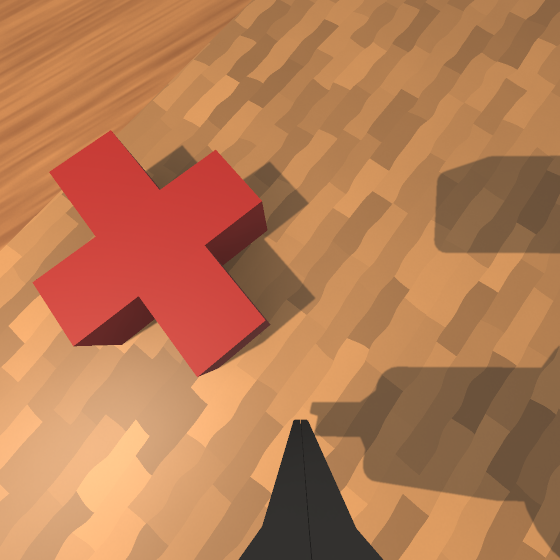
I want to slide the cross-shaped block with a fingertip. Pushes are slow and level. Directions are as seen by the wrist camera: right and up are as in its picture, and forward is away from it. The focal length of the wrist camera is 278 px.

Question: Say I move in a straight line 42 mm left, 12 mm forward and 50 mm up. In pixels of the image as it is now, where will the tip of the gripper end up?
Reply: (195, 284)

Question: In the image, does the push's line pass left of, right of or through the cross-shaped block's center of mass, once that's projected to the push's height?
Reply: Through it

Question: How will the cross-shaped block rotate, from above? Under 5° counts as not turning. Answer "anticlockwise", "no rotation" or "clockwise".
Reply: no rotation

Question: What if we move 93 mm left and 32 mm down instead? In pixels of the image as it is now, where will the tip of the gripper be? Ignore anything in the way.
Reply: (46, 512)

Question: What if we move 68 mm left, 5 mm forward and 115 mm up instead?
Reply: (122, 116)

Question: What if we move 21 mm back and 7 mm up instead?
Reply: (307, 437)

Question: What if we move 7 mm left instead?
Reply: (282, 423)
